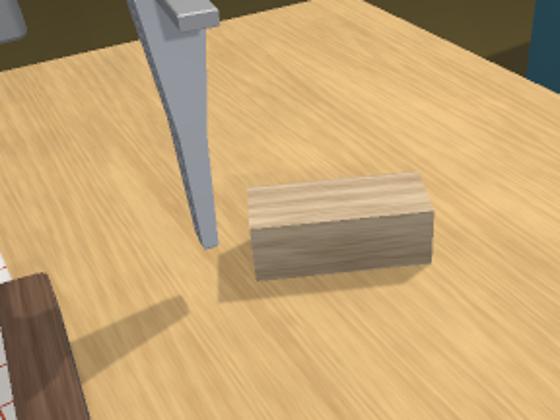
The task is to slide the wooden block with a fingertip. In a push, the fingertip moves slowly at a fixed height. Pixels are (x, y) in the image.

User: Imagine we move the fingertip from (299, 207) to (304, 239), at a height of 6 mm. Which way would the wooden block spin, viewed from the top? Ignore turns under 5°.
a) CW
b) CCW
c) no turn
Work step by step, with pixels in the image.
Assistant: In the image, it goes mostly down.
The center of mass is at (338, 225). Projected to the push's height, it's at (339, 241).
The push's line passes left of the center of mass.
Pushing down, left of the center of mass, turns it counterclockwise.
Answer: b
